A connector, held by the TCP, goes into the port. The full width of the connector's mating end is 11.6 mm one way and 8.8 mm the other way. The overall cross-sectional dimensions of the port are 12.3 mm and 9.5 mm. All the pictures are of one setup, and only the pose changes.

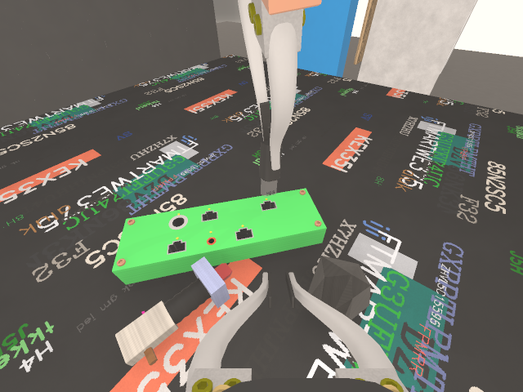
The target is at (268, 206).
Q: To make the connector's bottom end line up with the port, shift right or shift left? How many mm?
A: right, 0.1 mm
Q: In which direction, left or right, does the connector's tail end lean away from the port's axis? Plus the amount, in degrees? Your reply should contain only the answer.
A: right, 3.4 degrees
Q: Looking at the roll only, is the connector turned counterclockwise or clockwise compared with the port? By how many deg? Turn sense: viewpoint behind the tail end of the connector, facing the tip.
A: counterclockwise, 17.4 degrees
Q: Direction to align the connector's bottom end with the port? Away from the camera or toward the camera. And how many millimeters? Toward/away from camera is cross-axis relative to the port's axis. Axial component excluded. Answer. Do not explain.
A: away, 1.7 mm

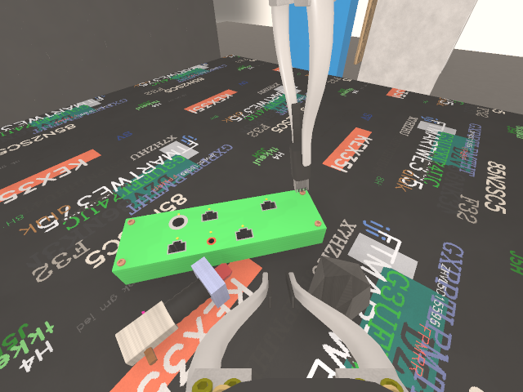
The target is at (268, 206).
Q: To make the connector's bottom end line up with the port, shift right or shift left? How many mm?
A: left, 28.2 mm
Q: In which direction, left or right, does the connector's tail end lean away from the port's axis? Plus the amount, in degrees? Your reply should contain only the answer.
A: left, 7.4 degrees
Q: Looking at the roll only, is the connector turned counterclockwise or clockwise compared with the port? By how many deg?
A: clockwise, 2.1 degrees
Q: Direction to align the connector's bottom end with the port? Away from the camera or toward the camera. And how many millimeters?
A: toward, 12.0 mm

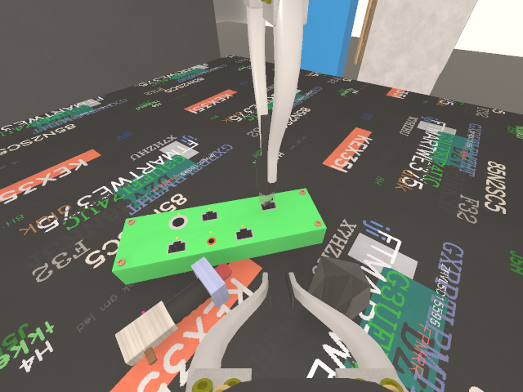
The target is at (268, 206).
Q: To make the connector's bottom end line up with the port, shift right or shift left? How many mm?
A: right, 1.5 mm
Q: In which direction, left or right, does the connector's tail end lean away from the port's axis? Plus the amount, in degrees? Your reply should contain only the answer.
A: right, 0.4 degrees
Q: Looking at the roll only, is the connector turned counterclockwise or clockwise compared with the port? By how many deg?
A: counterclockwise, 30.1 degrees
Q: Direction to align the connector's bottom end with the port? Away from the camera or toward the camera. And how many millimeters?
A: away, 3.2 mm

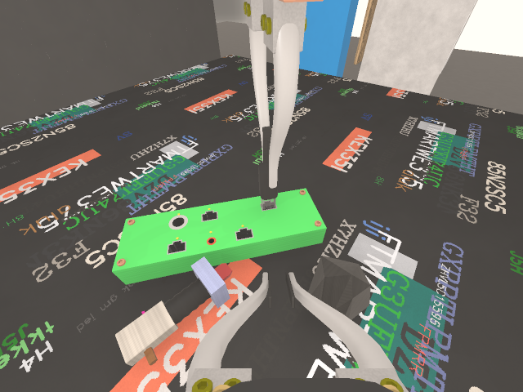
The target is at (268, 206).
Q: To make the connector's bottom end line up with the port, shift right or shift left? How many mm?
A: right, 0.1 mm
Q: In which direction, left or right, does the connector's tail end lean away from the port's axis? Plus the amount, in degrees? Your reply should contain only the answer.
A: left, 0.2 degrees
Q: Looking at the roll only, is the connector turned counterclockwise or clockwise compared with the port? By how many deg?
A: 0.0 degrees
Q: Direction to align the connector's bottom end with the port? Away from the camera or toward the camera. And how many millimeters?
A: 0.0 mm

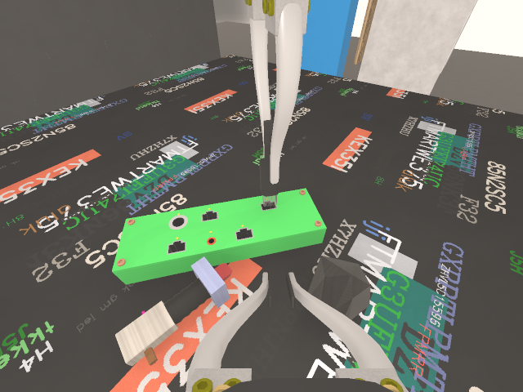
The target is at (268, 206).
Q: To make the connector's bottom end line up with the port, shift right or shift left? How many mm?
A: left, 1.0 mm
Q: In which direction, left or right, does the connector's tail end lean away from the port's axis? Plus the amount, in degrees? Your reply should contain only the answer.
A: left, 0.2 degrees
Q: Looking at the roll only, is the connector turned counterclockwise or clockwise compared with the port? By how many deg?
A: clockwise, 1.8 degrees
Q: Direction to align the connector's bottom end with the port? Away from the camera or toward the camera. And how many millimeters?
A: away, 1.1 mm

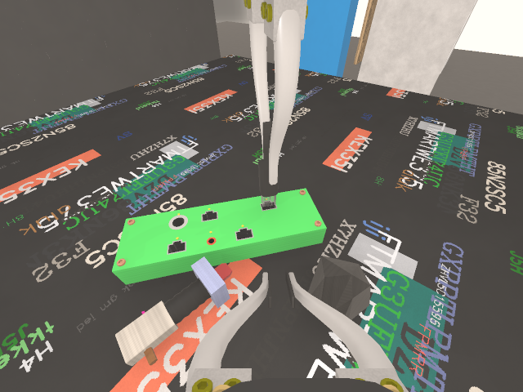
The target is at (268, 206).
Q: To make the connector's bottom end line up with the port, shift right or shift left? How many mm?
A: 0.0 mm
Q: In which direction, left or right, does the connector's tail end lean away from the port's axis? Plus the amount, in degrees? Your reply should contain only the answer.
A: 0.0 degrees
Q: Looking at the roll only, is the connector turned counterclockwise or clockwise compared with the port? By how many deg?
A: 0.0 degrees
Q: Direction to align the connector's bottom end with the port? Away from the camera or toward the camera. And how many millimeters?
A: 0.0 mm

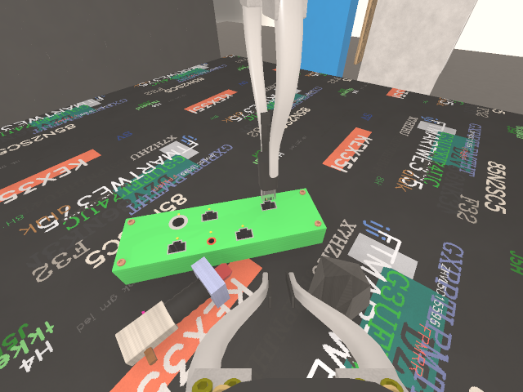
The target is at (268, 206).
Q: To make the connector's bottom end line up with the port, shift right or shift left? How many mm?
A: right, 0.3 mm
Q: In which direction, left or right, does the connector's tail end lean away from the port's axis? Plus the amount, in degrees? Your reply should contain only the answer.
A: left, 0.1 degrees
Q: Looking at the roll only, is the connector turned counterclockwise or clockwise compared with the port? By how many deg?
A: 0.0 degrees
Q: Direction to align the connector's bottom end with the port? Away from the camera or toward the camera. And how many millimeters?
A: away, 0.1 mm

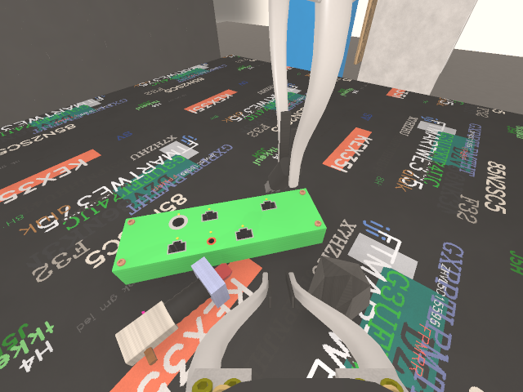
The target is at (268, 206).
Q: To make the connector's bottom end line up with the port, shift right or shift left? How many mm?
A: left, 2.6 mm
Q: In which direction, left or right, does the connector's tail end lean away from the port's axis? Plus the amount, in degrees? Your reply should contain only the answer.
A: right, 16.6 degrees
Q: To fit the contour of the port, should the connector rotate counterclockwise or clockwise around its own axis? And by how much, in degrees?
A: clockwise, 1.3 degrees
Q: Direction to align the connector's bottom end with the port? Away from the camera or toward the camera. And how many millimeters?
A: toward, 0.6 mm
